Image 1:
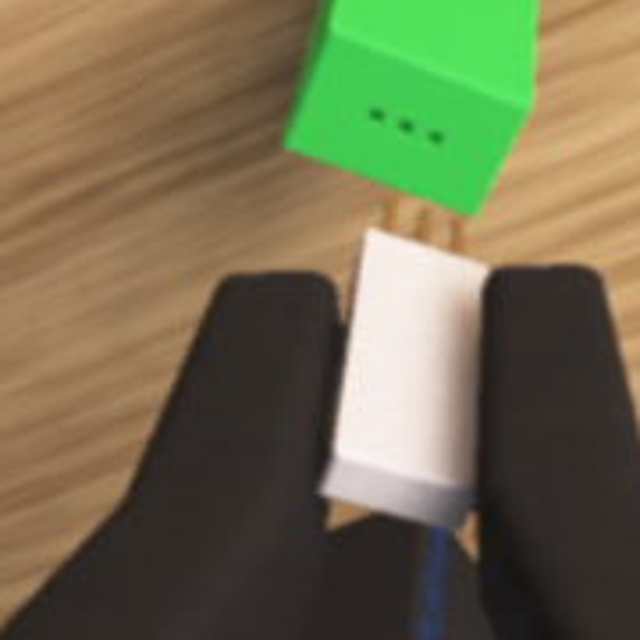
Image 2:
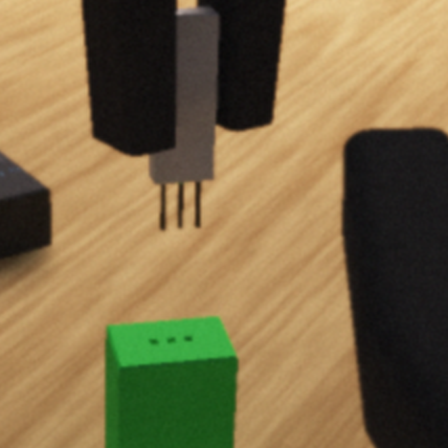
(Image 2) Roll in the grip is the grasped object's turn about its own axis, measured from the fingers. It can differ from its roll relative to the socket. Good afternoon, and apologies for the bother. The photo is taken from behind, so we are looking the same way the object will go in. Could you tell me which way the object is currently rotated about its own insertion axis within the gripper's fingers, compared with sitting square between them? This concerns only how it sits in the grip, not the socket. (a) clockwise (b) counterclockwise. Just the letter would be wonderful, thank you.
a

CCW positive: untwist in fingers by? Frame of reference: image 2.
+22°

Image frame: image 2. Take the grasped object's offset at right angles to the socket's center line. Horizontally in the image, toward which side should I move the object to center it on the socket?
The left.

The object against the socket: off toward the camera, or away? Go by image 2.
away

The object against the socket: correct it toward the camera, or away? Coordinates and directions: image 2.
toward the camera

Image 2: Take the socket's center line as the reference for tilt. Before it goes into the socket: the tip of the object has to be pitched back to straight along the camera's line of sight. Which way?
Away from the lens

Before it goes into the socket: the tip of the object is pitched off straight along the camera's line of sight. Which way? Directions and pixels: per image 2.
Toward the lens

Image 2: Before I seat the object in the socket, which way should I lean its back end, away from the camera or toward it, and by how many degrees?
Toward the camera, by 3 degrees.
